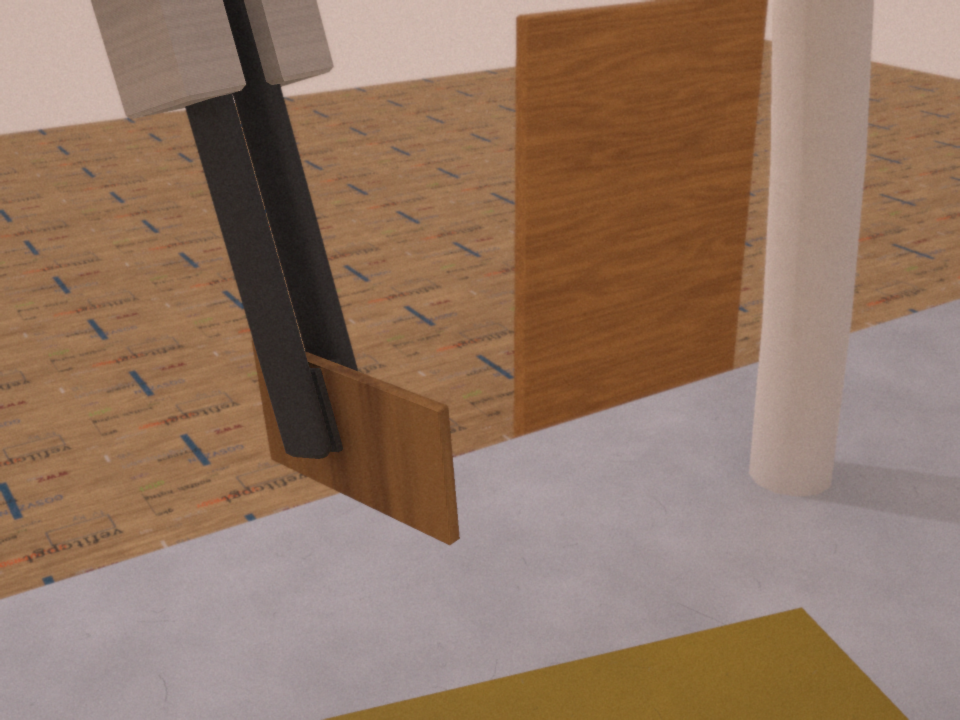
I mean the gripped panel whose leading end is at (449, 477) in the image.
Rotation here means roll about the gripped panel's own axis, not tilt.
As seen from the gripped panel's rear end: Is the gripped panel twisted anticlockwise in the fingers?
No
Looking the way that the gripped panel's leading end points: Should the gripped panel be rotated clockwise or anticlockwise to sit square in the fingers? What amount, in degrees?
3 degrees anticlockwise
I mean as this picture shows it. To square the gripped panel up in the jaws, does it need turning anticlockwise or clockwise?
Clockwise
